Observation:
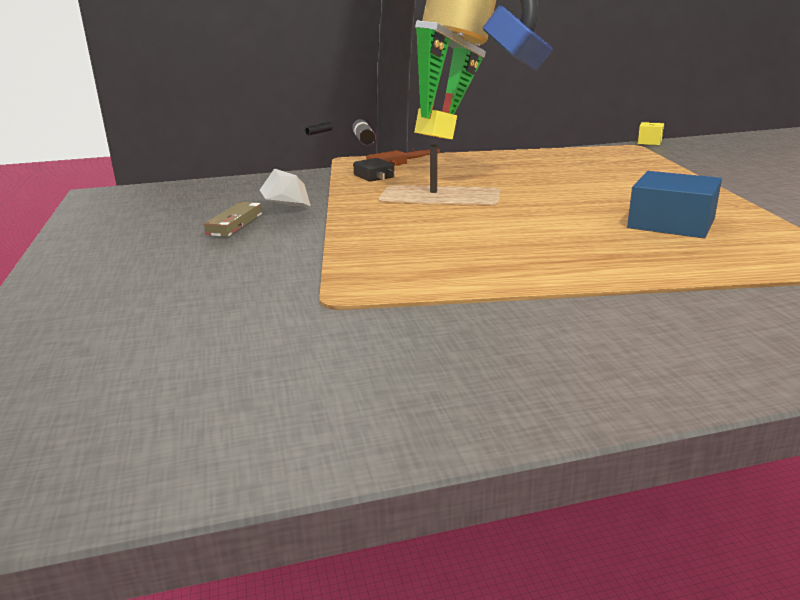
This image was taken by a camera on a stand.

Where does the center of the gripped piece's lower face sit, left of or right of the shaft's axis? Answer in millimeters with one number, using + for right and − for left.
-0.2

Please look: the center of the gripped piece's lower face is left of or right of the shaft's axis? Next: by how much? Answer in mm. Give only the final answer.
left, 0.2 mm

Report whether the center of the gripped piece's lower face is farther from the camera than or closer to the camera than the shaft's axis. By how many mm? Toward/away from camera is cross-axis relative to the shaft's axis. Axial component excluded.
Unclear from this view: probably between 11.0 mm closer and 8.0 mm farther. I'd look again from closer, or from another side.

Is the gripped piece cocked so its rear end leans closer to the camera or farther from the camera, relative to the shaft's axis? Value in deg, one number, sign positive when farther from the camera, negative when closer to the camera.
+12

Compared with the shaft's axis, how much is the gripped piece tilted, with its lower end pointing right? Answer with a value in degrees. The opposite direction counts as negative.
-11

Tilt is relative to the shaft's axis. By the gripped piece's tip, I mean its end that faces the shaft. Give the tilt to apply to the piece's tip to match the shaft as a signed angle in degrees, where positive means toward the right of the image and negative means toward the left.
+11°

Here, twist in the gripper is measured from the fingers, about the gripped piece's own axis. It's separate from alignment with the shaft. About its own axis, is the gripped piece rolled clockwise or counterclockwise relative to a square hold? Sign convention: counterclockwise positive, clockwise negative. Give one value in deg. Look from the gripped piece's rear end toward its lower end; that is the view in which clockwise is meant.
-18
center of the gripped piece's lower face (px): [433, 135]
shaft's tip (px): [433, 145]
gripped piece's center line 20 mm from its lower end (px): [437, 113]
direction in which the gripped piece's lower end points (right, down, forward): [-0.18, 0.96, 0.22]
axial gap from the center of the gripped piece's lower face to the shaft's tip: 8.4 mm
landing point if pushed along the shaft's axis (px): [433, 145]
